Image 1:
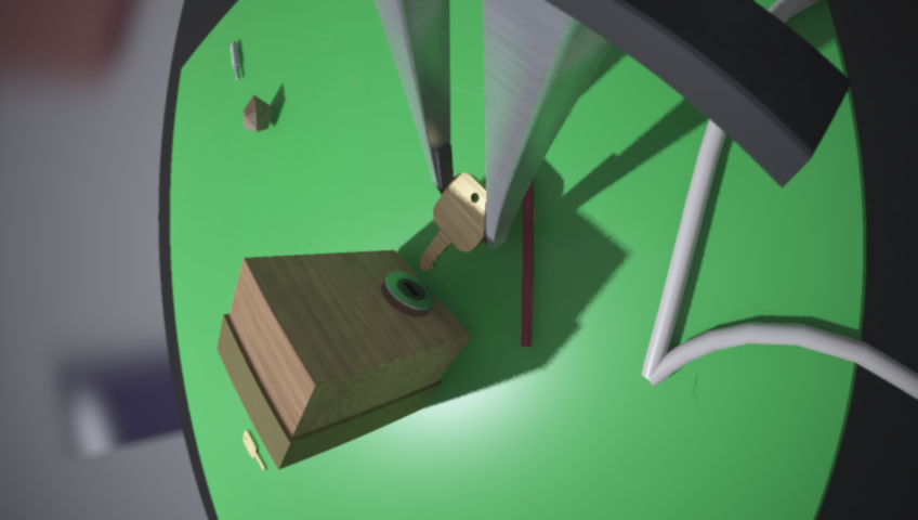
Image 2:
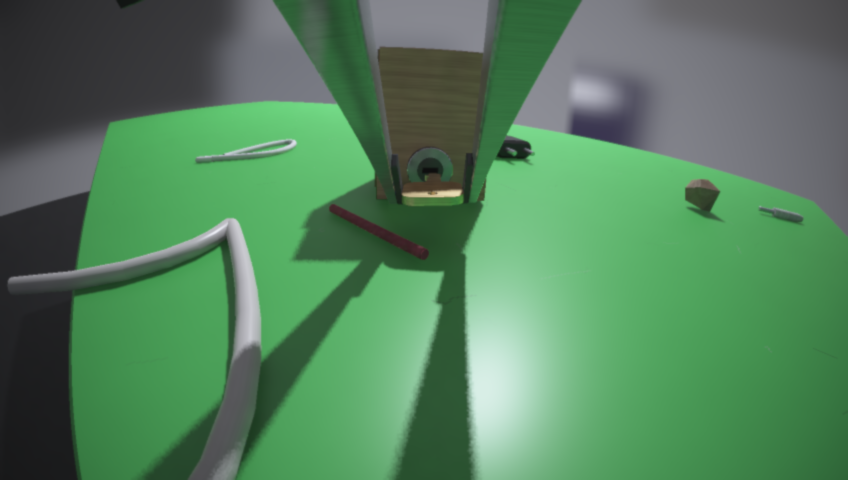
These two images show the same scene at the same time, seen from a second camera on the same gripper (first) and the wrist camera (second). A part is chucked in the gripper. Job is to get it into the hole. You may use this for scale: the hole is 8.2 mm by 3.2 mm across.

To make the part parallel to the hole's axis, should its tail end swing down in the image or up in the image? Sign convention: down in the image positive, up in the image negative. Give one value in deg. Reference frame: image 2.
1
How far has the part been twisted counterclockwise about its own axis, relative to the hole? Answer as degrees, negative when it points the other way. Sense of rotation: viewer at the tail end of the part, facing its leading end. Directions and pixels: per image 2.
4
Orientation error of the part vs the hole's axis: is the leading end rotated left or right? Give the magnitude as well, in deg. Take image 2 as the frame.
Right, 6 degrees
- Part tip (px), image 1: (423, 268)
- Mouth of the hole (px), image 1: (411, 289)
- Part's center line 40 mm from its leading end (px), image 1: (480, 193)
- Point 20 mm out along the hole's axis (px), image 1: (433, 252)
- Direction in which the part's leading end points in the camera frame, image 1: [-0.55, 0.70, 0.46]
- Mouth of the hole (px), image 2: (430, 170)
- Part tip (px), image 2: (432, 175)
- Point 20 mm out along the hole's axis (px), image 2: (435, 180)
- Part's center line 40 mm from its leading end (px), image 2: (432, 199)
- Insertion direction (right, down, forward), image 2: [-0.10, -0.38, 0.92]
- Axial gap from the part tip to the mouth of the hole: 11.5 mm
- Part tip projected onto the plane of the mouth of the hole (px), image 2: (429, 170)
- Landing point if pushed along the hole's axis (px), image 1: (411, 289)
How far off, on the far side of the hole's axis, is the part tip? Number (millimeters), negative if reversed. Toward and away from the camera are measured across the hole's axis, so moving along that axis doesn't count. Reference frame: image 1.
-0.2
